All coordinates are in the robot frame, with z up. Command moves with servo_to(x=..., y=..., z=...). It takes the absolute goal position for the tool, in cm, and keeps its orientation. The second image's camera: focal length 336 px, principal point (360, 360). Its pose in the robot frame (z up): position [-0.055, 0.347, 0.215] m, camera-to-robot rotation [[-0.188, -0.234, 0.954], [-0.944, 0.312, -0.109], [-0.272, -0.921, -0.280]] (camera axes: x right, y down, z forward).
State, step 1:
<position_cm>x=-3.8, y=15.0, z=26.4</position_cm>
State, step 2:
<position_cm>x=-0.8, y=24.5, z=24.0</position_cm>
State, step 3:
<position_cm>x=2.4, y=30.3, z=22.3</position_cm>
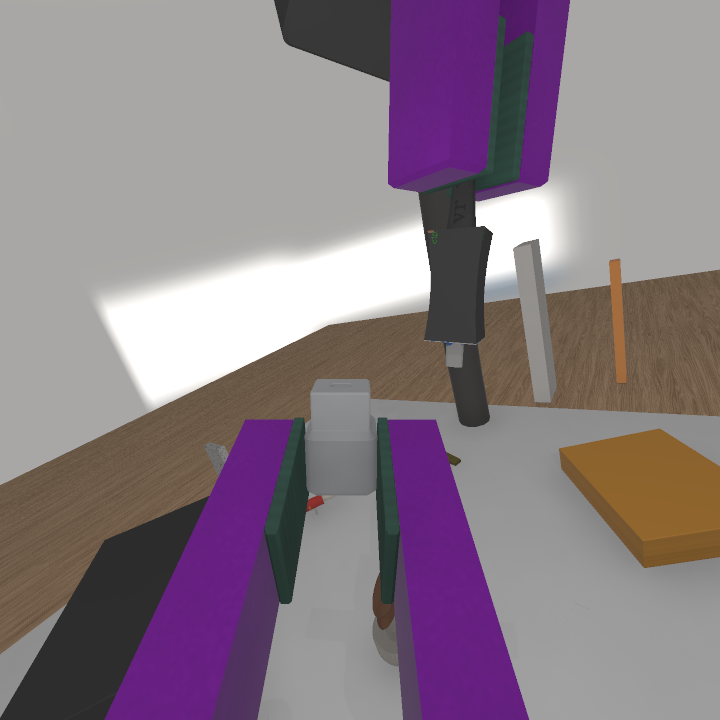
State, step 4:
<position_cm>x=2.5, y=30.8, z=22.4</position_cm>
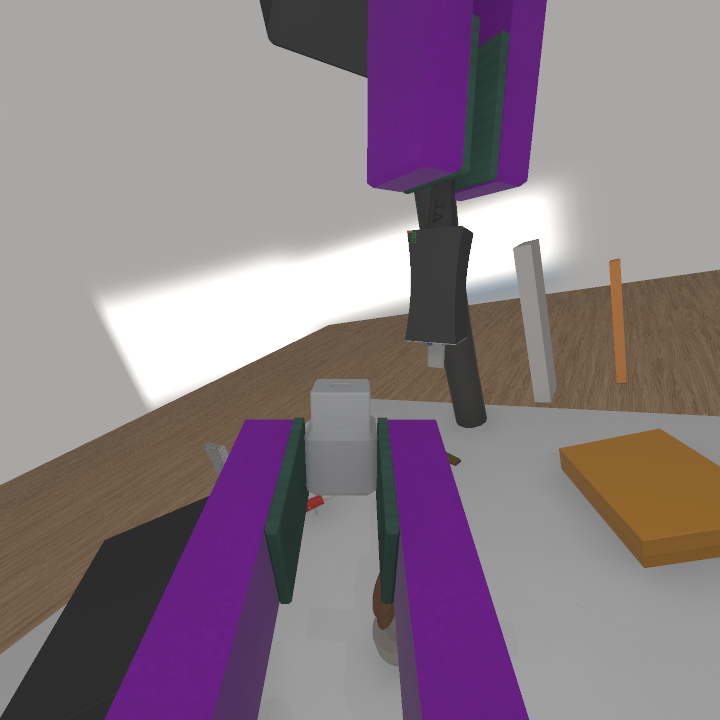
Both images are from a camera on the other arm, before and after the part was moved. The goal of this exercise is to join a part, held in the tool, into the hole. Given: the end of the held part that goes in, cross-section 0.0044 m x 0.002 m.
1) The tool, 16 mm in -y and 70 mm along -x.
servo_to(x=-4.5, y=29.2, z=22.4)
